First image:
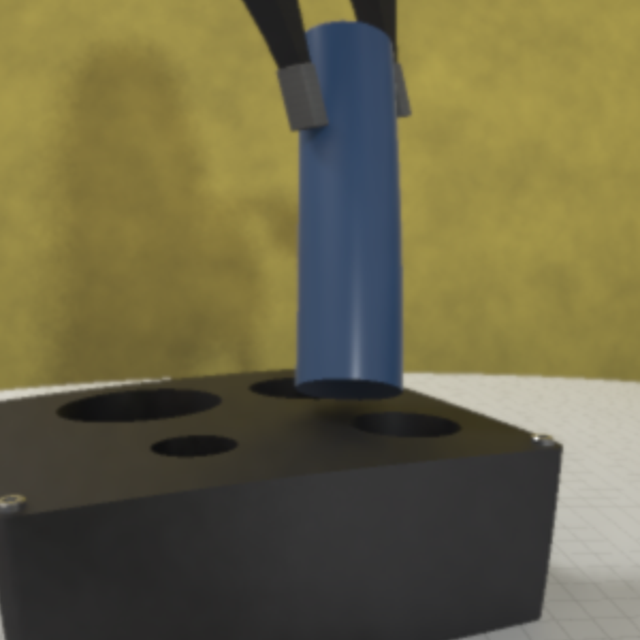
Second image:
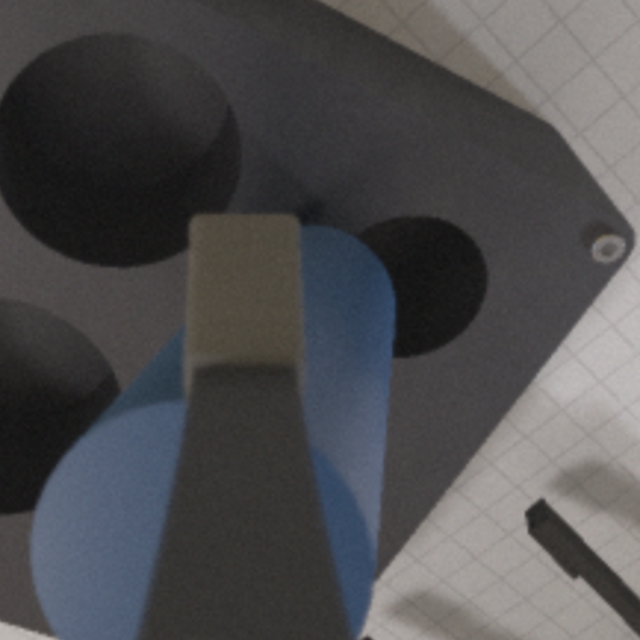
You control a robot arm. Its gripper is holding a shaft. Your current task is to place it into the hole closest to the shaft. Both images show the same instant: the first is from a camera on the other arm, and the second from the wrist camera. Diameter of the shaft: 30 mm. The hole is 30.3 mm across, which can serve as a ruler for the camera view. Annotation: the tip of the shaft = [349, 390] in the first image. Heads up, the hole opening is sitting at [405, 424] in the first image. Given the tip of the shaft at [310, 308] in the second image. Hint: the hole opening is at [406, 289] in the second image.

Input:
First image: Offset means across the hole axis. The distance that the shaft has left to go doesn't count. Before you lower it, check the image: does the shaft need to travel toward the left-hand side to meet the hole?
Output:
No

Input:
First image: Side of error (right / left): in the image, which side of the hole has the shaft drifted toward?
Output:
Left

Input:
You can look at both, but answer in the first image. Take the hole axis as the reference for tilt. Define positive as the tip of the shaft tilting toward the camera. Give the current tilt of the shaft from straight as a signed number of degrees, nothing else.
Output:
22.1

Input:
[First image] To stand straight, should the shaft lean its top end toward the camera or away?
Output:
toward

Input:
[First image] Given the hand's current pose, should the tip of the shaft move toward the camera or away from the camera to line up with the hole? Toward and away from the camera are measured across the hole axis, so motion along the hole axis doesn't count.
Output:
toward

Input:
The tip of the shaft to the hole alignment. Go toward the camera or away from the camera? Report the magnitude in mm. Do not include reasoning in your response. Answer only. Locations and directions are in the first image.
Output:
toward, 10 mm
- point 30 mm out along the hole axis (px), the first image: [407, 311]
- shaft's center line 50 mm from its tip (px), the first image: [349, 225]
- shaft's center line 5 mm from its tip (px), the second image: [308, 314]
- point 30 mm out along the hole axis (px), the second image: [439, 378]
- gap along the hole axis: 7 mm
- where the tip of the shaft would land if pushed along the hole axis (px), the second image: [306, 290]
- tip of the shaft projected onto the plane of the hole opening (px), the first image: [349, 413]
